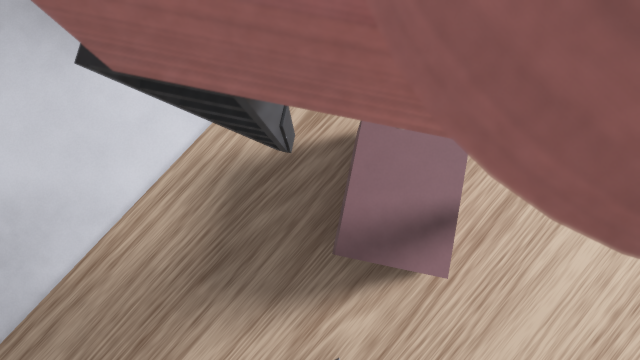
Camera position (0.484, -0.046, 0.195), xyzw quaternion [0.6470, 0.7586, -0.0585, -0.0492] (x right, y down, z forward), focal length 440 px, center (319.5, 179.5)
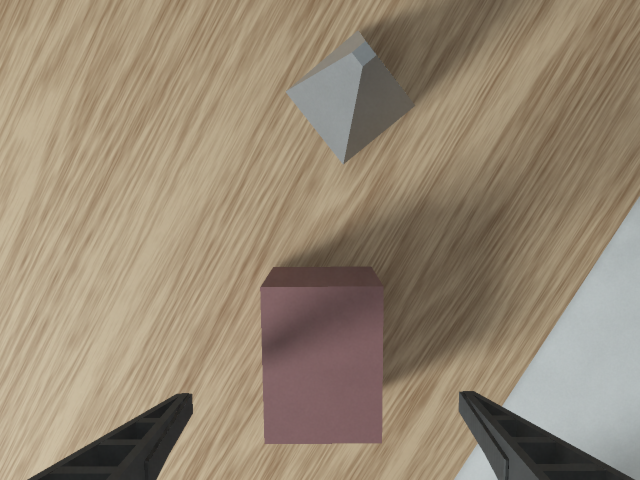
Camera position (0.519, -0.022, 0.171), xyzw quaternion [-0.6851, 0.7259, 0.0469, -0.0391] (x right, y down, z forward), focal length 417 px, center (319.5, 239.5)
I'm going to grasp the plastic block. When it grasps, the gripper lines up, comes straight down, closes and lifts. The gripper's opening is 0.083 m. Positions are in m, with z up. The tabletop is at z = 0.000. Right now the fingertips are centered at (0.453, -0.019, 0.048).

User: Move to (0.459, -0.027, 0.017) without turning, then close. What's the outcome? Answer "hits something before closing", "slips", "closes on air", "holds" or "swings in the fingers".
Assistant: holds
